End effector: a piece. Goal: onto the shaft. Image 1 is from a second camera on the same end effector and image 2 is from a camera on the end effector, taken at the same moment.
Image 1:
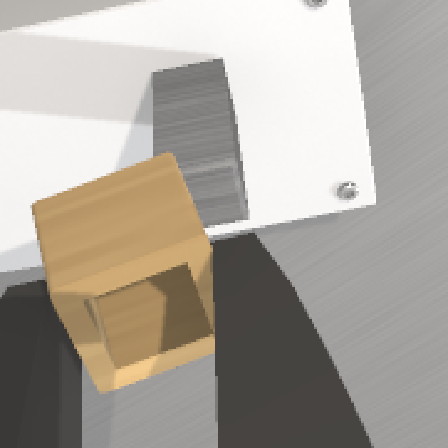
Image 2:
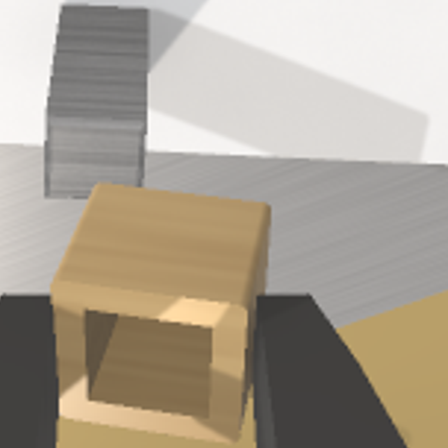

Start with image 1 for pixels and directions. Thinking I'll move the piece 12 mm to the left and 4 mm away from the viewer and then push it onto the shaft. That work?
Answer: No. That move goes the wrong way. Swing the piece's tail end 12 degrees to the left, pivoting on its leading end. Roll it 3 degrees clockwise, as seen from its tail end. Shift the piece 12 mm to the right and 4 mm away from the viewer. Then push it straight on.
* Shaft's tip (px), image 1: (202, 199)
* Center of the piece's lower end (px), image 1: (122, 230)
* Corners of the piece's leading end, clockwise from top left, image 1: (28, 202), (171, 149), (209, 255), (78, 304)
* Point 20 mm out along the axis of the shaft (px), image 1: (209, 286)
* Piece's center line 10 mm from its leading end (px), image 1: (136, 273)
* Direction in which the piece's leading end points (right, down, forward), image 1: [-0.21, -0.50, 0.84]
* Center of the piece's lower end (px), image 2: (181, 261)
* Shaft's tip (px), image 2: (94, 163)
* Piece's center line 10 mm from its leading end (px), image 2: (164, 312)
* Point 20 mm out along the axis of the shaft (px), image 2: (87, 264)
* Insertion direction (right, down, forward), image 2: [0.00, -0.54, 0.84]
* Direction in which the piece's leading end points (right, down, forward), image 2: [0.21, -0.50, 0.84]
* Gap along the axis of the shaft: 11 mm
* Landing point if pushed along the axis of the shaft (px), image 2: (179, 205)
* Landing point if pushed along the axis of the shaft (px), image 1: (123, 183)

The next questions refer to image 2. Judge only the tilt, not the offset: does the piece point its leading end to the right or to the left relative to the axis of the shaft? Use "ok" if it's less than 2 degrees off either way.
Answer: Right

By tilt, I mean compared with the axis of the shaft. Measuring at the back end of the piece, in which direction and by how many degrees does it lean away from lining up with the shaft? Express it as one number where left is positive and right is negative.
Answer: +12°
